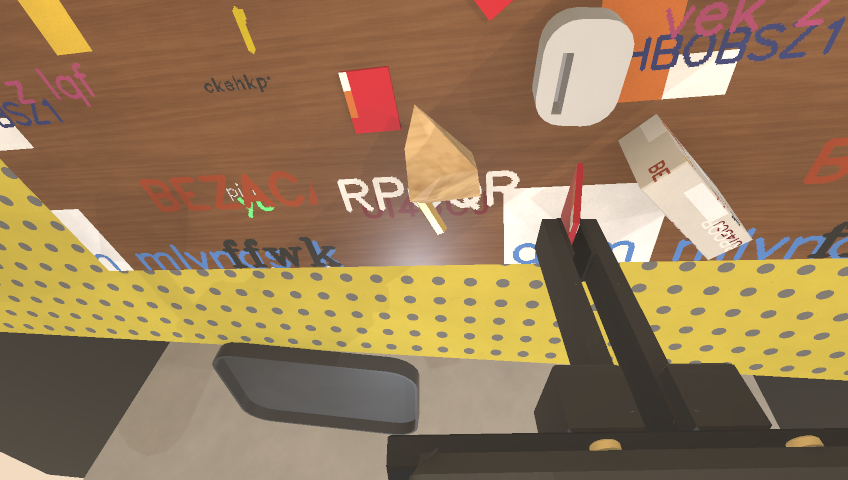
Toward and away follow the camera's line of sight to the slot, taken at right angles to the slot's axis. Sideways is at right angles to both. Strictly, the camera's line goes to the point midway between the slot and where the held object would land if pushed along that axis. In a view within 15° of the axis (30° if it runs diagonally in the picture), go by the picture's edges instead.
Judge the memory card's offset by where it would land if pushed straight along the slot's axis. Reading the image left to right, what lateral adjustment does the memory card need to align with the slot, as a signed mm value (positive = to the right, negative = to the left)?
+7.1 mm
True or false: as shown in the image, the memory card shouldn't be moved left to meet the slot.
True
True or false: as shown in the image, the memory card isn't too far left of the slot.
False
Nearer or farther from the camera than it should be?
farther
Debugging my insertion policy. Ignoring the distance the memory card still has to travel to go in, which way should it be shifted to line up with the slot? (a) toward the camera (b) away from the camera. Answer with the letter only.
a
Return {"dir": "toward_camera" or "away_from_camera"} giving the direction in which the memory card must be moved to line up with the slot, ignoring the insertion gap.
{"dir": "toward_camera"}
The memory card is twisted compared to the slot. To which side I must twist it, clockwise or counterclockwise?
Counterclockwise
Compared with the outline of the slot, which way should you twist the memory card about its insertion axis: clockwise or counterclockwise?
Twist it counterclockwise.
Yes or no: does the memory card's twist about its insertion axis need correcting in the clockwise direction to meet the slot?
No
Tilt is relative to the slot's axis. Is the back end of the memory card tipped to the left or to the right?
left
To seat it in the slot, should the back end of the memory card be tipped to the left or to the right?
right
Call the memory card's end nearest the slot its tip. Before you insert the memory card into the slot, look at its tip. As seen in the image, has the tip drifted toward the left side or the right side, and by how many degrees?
The right side, 11 degrees
